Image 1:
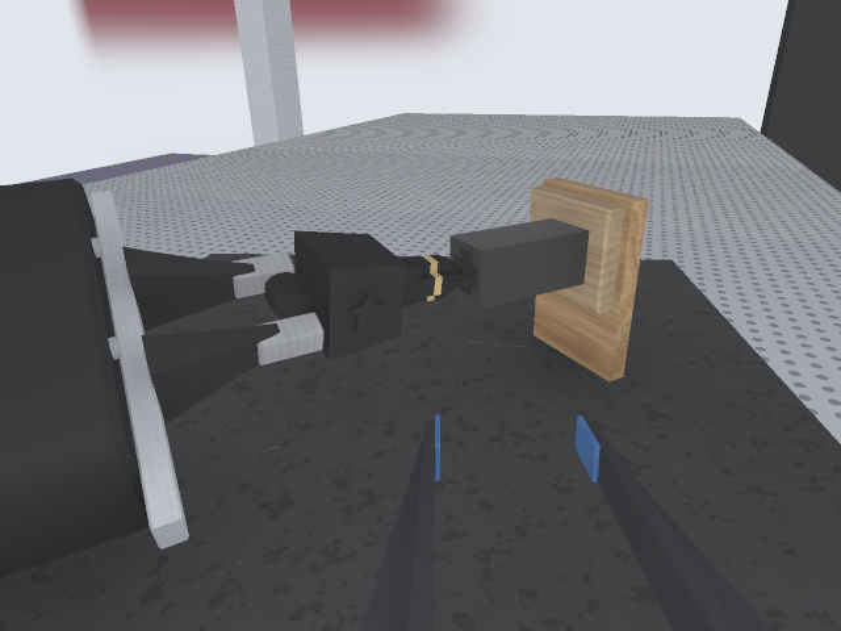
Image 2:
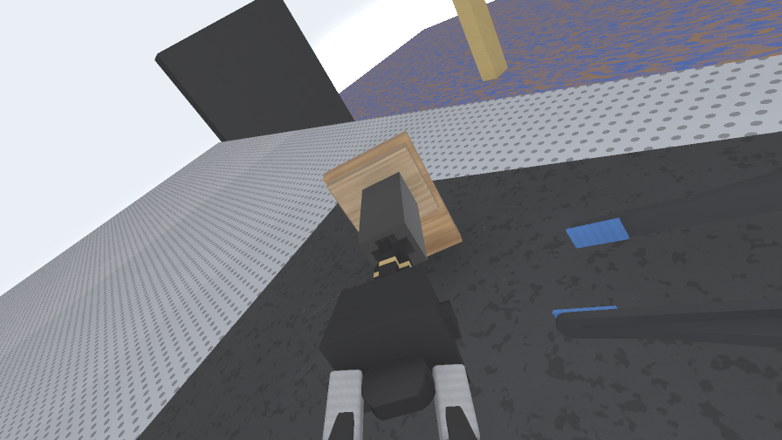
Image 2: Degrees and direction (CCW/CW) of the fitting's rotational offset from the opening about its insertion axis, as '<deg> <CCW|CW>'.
5 CW
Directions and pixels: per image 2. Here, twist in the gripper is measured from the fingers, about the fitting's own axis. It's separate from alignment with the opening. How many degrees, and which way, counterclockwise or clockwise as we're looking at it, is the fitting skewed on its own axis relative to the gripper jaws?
20 degrees counterclockwise
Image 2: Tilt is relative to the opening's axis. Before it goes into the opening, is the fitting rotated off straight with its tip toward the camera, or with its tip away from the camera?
It's rotated with its tip away from the camera.
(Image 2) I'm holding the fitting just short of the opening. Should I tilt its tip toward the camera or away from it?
Toward the camera.
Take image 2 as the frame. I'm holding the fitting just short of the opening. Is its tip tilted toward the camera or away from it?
Away from the camera.
